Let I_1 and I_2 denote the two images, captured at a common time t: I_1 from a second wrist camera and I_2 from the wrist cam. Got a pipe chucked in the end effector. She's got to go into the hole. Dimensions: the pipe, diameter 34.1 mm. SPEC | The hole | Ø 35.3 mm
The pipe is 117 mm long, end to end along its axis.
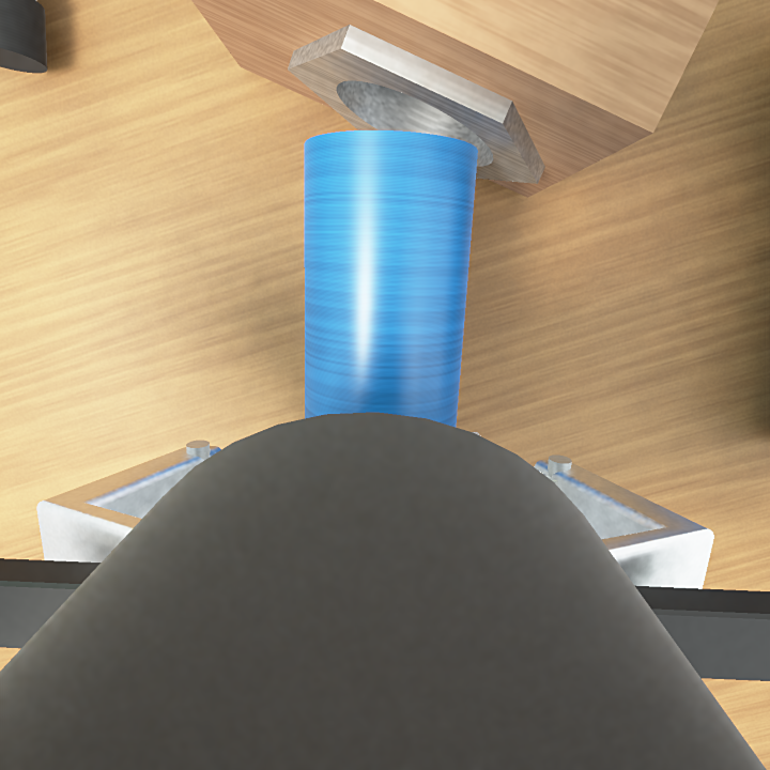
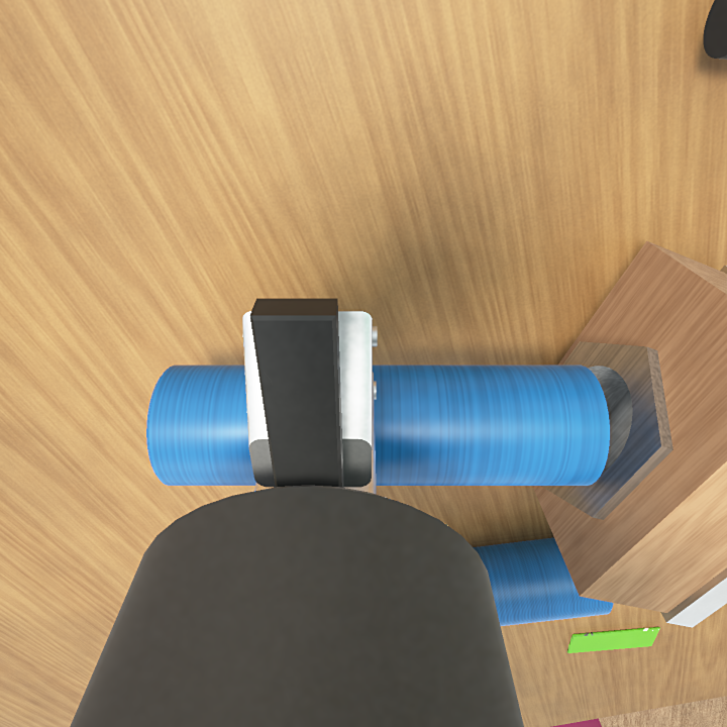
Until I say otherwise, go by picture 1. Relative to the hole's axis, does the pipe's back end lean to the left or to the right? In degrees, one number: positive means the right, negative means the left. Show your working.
Leading end at [391, 149]
50 mm back along its center line: [381, 392]
If it were straight, that would be at [302, 376]
The difference has a component of 79.6 px to the right
At about 4.52 px/mm, that's 79.6 / 4.52 = 17.6 mm
Its back end leans asin(17.6 / 50) = 21° that way, so its leading end points to the left
Answer: 21
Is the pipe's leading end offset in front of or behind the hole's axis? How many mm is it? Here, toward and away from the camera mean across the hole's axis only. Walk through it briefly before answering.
Picture 1: leading end at [391, 149], hole at [415, 127]
Picture 2: leading end at [579, 424], hole at [585, 421]
Let g be the gap along the axis, d the offset away from picture 1's camera, and s the offset to the right in picture 1
s ≈ -2.9 mm
In picture 1 it looks 5.4 mm out along the axis: 0.97 g + 0.24 d = 5.4
In picture 2 it looks 1.3 mm across the axis (down is positive): -0.57 d + 0.82 s = 1.3
Solving: g = 7.2 mm, d = -6.5 mm
Answer: In front, 6.5 mm
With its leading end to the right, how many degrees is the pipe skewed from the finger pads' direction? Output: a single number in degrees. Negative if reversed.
0
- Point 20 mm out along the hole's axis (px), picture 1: [378, 220]
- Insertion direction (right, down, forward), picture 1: [0.39, -0.90, -0.21]
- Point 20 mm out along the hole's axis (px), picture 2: [529, 405]
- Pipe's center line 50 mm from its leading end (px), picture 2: [405, 424]
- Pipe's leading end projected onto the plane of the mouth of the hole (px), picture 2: [600, 430]
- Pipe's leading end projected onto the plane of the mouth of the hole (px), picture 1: [405, 113]
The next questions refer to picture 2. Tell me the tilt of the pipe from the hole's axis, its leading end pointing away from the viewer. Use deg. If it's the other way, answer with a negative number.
-13
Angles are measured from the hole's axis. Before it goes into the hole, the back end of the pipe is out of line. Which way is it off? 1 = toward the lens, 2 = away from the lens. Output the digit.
2
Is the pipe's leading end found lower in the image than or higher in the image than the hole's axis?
Lower
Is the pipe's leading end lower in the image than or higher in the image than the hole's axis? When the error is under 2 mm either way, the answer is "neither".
neither
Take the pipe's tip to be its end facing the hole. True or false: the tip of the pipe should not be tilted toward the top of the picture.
True
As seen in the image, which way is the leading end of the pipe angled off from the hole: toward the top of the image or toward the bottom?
top
